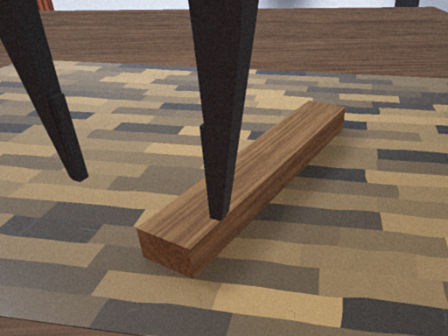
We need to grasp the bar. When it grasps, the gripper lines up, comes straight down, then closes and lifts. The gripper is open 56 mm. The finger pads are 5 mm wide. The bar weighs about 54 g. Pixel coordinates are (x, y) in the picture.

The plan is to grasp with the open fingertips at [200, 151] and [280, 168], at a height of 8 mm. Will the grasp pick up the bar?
No
